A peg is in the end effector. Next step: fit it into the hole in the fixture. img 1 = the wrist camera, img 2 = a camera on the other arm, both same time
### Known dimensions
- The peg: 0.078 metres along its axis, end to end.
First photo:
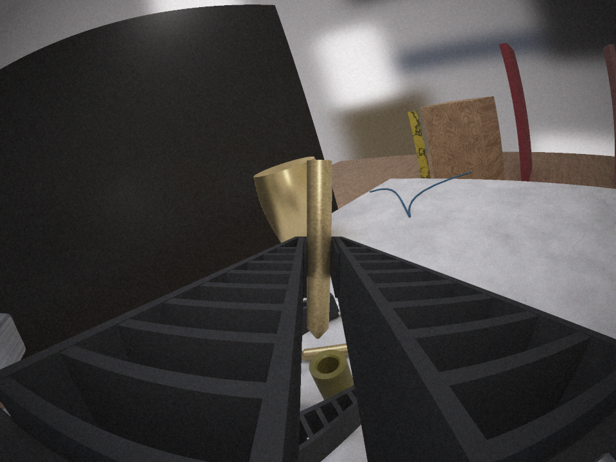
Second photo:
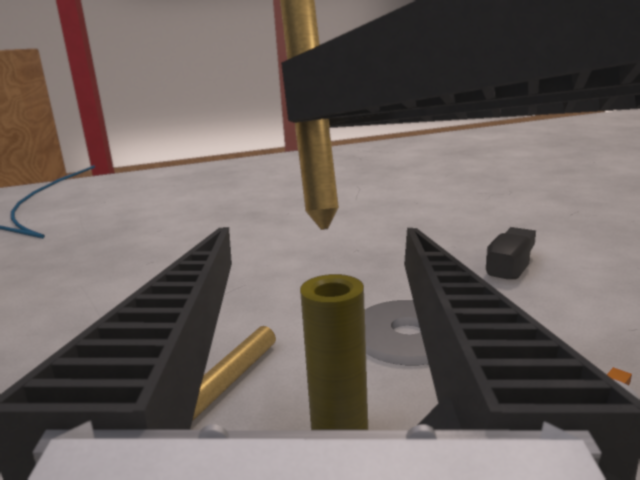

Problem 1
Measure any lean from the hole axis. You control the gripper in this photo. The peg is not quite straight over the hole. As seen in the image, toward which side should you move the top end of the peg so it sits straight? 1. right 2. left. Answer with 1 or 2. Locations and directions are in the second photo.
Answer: 1
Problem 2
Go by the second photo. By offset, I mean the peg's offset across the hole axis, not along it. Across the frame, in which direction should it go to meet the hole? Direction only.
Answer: right
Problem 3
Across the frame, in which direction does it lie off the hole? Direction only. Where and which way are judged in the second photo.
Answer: left
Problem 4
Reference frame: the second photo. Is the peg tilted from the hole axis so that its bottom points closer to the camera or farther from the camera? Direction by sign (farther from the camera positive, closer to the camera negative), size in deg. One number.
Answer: -19
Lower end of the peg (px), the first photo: [317, 337]
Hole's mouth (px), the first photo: [327, 363]
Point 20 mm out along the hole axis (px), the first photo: [316, 337]
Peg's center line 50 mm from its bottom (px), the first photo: [319, 231]
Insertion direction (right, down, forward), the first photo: [0.29, 0.89, 0.35]
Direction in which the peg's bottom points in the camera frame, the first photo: [0.00, 0.98, 0.20]
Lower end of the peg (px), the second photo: [324, 229]
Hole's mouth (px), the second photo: [331, 287]
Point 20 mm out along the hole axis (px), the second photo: [328, 225]
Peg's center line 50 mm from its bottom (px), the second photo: [304, 58]
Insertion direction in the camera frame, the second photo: [0.06, 0.93, 0.35]
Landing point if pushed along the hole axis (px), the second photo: [327, 286]
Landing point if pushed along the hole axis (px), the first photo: [327, 361]
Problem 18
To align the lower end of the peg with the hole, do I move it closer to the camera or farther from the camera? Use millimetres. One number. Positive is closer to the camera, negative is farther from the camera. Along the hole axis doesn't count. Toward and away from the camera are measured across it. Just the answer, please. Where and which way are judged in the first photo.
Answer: 1.3
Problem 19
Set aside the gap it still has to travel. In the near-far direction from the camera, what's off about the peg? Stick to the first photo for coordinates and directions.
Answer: It's too far from the camera.
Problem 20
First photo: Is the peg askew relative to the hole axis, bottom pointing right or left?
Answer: Left
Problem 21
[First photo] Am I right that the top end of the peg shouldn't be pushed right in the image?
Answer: Yes
